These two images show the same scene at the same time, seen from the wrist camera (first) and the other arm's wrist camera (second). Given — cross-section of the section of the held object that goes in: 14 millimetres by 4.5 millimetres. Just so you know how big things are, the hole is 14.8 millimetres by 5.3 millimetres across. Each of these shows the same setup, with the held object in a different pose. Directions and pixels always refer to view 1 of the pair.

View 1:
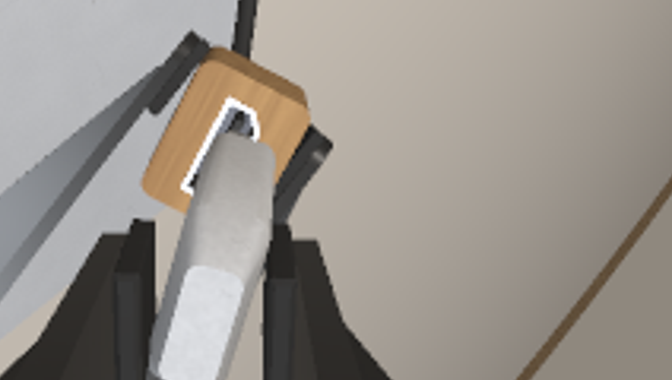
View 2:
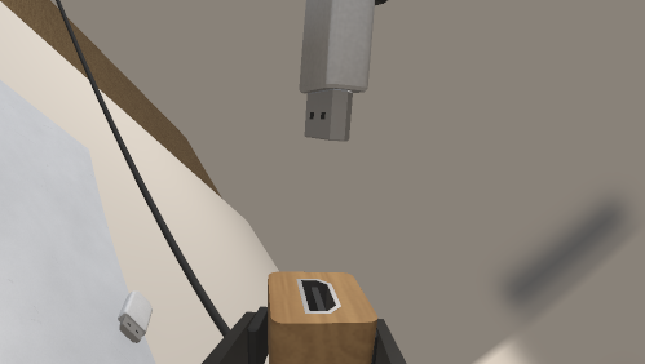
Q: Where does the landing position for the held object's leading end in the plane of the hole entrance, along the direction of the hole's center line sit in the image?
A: (237, 130)

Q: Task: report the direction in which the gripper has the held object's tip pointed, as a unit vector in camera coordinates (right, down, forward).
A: [0.00, -0.31, 0.95]

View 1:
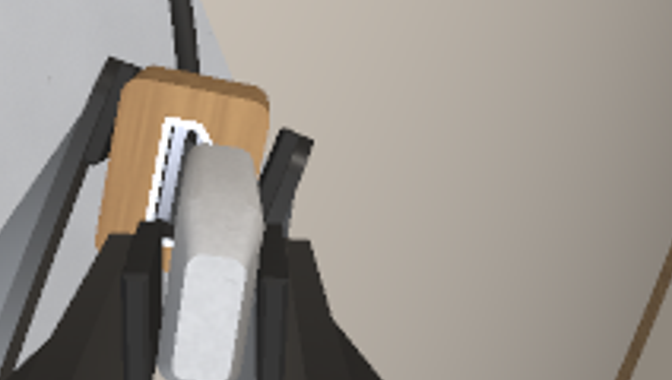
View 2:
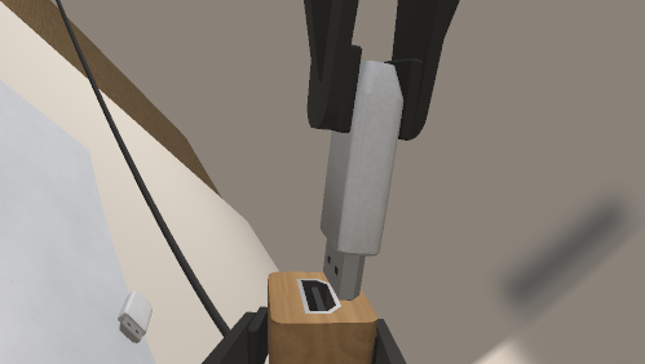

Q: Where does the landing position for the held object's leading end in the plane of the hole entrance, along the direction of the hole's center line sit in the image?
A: (212, 196)

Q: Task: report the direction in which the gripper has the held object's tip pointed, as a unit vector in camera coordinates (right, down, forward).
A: [-0.07, -0.25, 0.97]

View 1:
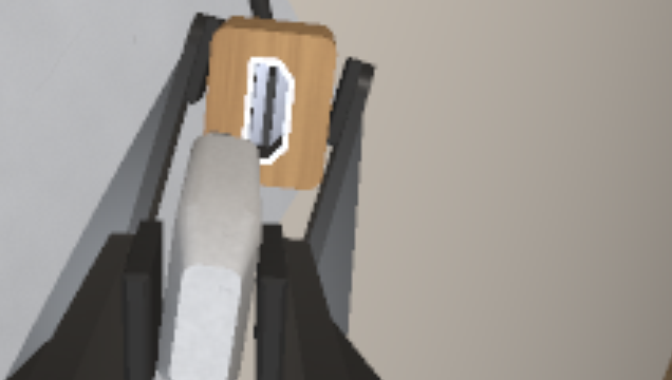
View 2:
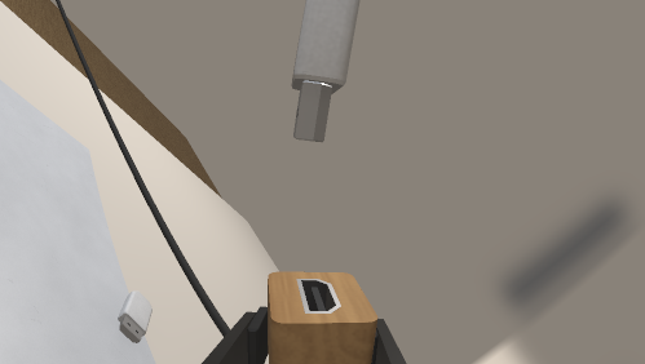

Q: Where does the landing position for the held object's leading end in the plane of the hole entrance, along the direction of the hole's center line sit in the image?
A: (236, 133)

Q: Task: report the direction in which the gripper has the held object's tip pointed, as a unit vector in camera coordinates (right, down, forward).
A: [-0.04, -0.31, 0.95]

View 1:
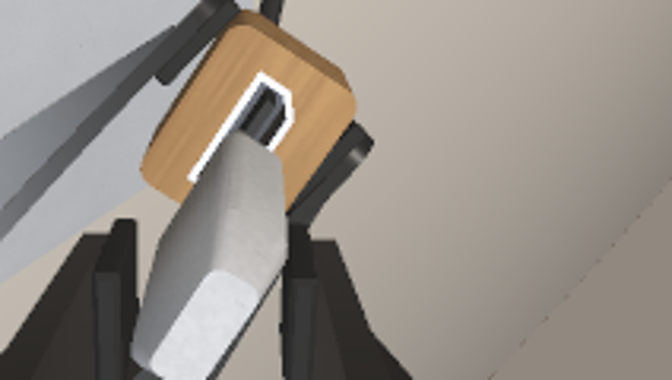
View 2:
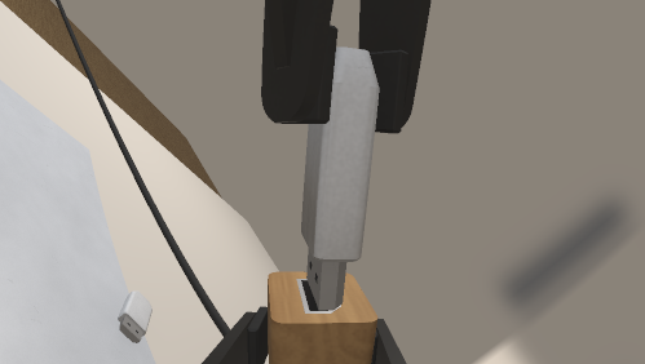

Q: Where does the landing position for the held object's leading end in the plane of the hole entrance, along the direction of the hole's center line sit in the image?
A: (222, 176)

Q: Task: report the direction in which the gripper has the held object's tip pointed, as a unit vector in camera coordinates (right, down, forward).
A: [-0.03, -0.32, 0.95]
